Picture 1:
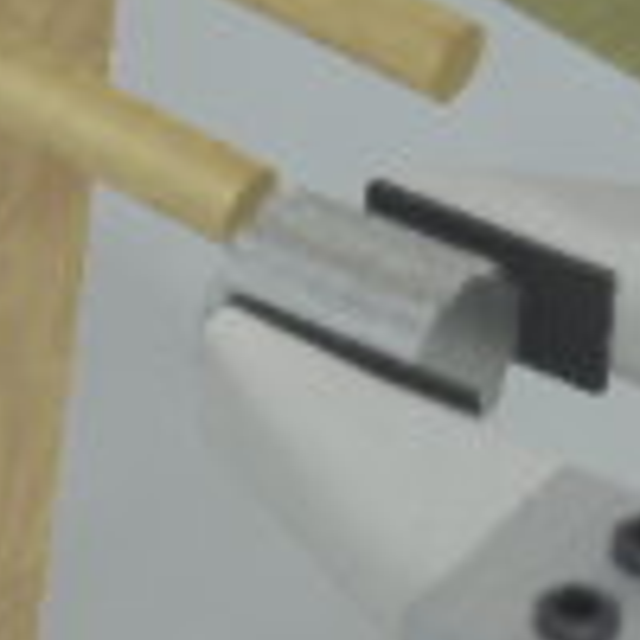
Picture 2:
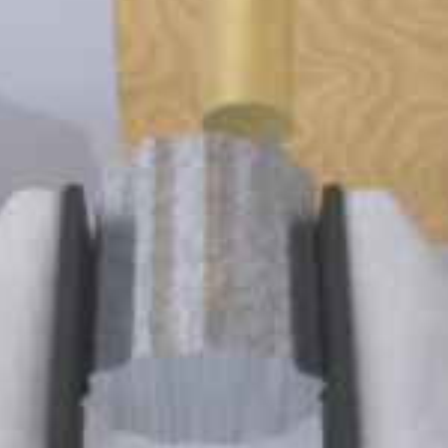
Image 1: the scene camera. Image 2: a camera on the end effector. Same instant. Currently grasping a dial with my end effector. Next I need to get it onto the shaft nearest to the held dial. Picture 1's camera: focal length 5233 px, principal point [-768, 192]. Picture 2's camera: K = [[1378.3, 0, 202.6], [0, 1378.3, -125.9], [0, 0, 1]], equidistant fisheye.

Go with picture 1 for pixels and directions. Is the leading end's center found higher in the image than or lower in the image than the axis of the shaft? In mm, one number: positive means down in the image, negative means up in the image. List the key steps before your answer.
Leading end at [261, 293], shaft at [251, 209]
Gap along the axis ≈ 3.1 mm
Pushed straight on, it lands at [220, 271]
Its miss has a component of 69.2 px down in the image
Scale that way ≈ 15.81 px/mm
Offset = 69.2 / 15.81 = 4.4 mm
So: +4.4
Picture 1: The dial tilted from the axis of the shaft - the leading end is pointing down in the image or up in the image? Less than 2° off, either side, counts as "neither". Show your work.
Leading end at [261, 293]
10 mm back along its center line: [396, 350]
If it were straight, that would be at [392, 363]
The difference has a component of 14.3 px up in the image
At about 16.16 px/mm, that's 14.3 / 16.16 = 0.9 mm
Its back end leans asin(0.9 / 10) = 5° that way, so its leading end points down in the image
So: down
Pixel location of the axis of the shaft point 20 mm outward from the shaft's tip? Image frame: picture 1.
[517, 350]
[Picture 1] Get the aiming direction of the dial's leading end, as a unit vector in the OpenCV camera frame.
[-0.73, -0.34, 0.60]
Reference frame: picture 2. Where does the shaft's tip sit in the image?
[247, 126]
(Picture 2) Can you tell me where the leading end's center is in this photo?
[204, 195]
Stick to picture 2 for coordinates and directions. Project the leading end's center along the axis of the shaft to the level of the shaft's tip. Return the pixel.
[206, 152]
